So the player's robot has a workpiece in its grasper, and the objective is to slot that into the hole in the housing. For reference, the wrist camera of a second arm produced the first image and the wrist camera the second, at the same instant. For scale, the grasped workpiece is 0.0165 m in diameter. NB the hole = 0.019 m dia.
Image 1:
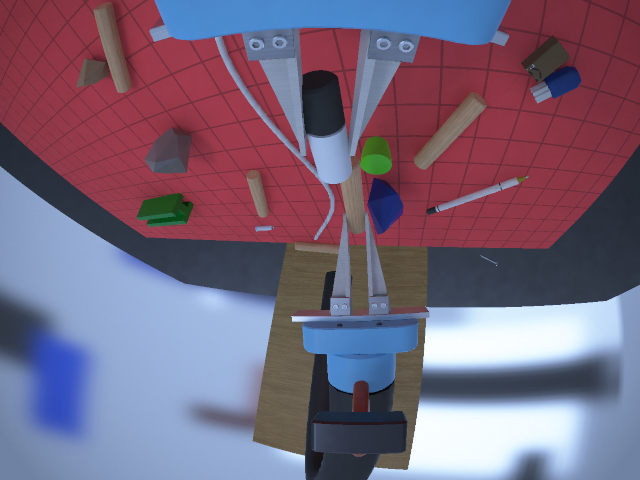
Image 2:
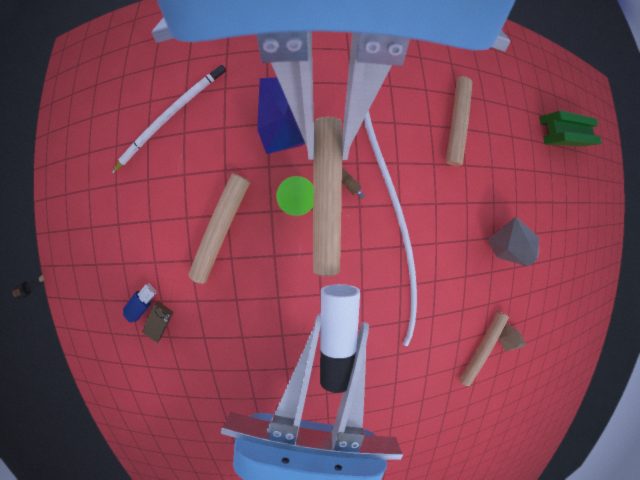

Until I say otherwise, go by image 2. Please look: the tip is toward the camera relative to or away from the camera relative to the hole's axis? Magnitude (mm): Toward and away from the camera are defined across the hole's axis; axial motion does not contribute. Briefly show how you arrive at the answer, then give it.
Image 2: tip at (326, 273), hole at (340, 290)
Image 1: tip at (347, 161), hole at (335, 170)
Let g be the gap along the axis, d the offset away from image 2's camera, and s the offset to the right in image 2
s ≈ -8.7 mm
In image 2 it looks 10.3 mm out along the axis: 0.94 g + 0.34 d + 0.01 s = 10.3
In image 1 it looks -4.8 mm out along the axis: 0.67 g - 0.73 d - 0.08 s = -4.8
Solving: g = 6.3 mm, d = 13.3 mm
Answer: Away, 13.3 mm
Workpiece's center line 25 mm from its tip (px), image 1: (351, 183)
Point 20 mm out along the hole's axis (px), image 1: (339, 189)
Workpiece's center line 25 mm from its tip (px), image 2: (326, 232)
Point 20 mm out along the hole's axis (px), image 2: (341, 256)
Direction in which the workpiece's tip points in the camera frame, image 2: [-0.01, 0.99, 0.15]
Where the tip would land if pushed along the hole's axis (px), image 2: (326, 282)
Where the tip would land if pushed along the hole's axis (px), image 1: (346, 154)
